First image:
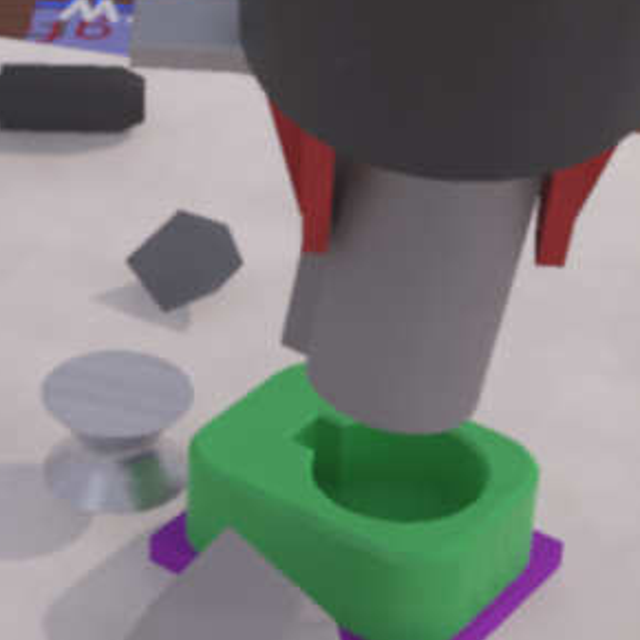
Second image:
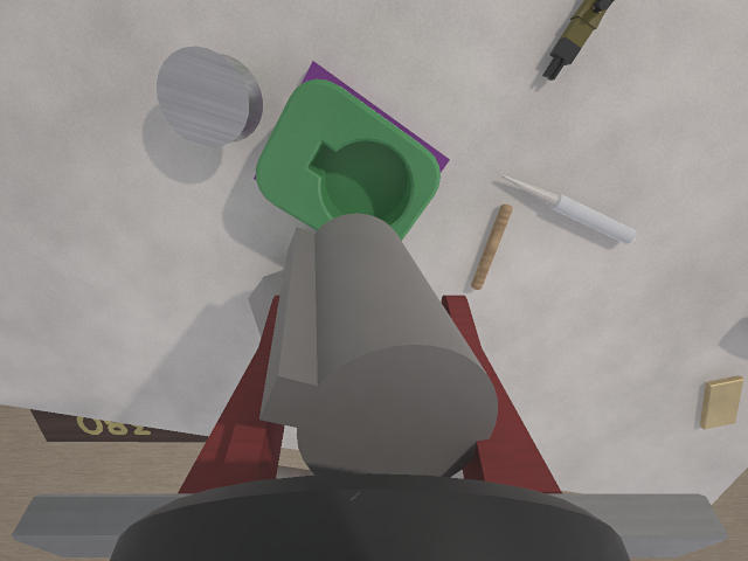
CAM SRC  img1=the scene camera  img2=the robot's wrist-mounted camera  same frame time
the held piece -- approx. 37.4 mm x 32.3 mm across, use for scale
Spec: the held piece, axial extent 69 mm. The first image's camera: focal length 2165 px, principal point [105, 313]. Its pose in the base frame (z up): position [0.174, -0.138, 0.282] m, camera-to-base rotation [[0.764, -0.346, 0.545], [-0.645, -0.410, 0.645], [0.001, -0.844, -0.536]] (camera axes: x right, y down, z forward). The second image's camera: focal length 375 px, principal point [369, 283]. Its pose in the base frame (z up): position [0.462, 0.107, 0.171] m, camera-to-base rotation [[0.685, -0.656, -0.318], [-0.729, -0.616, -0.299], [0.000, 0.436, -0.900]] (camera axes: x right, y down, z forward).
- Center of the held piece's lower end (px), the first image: [392, 380]
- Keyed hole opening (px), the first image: [397, 465]
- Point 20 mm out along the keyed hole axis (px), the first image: [405, 381]
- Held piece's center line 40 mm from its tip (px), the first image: [440, 192]
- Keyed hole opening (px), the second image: [365, 189]
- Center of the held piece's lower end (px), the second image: [355, 262]
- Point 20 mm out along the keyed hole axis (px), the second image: [365, 202]
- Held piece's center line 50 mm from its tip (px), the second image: [380, 356]
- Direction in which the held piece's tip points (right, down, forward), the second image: [-0.14, -0.43, 0.89]
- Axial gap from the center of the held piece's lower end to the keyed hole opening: 31.3 mm
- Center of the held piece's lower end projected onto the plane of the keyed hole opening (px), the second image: [358, 232]
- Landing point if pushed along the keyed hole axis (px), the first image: [380, 516]

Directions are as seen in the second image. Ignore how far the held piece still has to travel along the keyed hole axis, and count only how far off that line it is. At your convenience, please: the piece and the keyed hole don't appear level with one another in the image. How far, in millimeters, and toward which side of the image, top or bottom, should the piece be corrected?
Toward the top, 16.8 mm

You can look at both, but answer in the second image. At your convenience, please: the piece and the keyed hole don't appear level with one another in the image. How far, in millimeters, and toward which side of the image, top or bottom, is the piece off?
Toward the bottom, 16.8 mm

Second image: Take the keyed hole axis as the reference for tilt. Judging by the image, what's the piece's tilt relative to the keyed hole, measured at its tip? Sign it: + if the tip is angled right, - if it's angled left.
-8°

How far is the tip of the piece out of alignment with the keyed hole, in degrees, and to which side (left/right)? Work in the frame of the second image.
8 degrees, left

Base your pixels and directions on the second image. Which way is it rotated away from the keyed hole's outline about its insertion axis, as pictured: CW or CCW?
CCW

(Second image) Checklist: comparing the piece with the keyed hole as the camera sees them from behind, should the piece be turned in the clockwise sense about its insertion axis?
Yes
